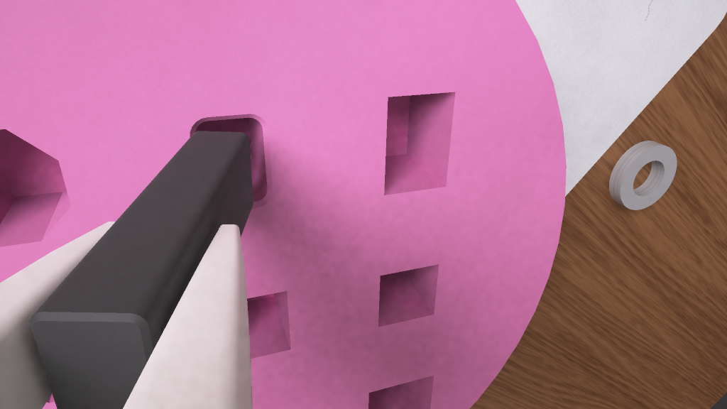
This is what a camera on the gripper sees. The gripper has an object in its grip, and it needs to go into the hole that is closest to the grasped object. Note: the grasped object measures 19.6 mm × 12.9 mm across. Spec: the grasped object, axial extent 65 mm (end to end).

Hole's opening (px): [233, 165]
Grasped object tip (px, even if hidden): [224, 170]
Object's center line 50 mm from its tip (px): [148, 301]
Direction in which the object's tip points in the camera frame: [-0.03, -0.44, 0.90]
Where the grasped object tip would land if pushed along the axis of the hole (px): [222, 163]
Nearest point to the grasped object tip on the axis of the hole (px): [235, 172]
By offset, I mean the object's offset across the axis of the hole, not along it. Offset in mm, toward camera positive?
1.2 mm
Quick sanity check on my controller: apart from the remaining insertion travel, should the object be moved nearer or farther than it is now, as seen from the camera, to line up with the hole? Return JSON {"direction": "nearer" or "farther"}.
{"direction": "farther"}
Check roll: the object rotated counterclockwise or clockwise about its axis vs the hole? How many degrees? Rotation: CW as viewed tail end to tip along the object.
Clockwise, 2°
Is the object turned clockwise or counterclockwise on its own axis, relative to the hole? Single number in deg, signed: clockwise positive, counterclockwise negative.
2
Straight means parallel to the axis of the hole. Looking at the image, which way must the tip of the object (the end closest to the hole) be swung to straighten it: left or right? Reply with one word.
left
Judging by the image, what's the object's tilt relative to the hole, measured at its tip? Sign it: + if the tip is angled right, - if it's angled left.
18°
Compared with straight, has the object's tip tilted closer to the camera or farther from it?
Farther from the camera.
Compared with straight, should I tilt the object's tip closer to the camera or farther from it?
Closer to the camera.
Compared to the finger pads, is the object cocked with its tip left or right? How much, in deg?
0°
